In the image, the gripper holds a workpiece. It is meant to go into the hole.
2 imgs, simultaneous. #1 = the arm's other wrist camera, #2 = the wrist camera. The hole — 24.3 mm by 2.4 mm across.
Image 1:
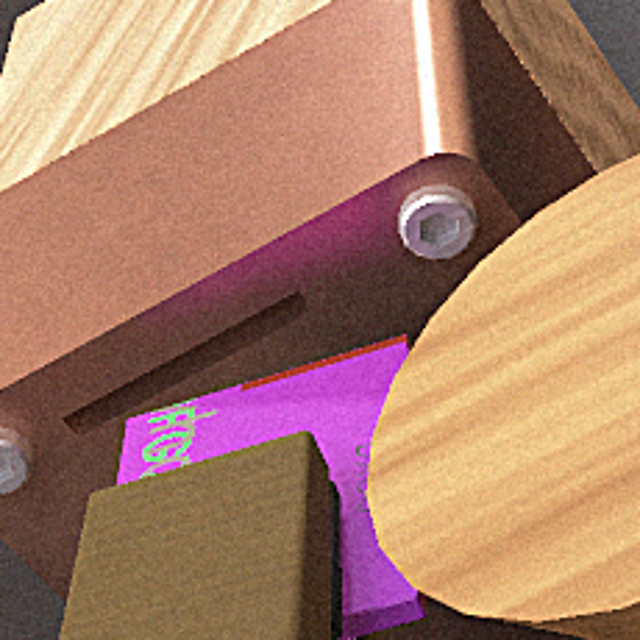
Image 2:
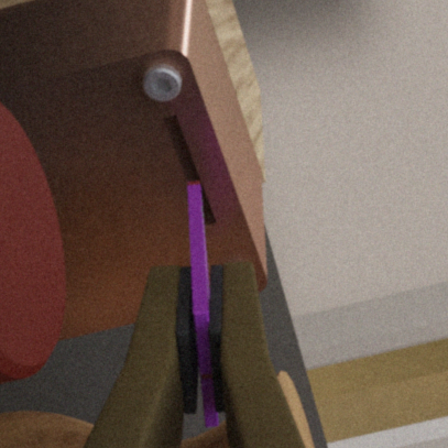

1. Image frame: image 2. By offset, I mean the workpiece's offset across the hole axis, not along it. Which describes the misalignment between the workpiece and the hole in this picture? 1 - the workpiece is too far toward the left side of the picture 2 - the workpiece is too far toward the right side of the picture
2
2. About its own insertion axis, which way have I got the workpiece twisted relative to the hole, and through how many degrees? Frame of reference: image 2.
Clockwise, through 13 degrees.
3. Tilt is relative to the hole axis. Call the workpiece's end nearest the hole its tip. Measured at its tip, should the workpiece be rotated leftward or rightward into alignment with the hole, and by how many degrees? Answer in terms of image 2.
Rightward, 3°
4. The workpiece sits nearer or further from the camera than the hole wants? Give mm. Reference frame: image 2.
Further, 8.0 mm.
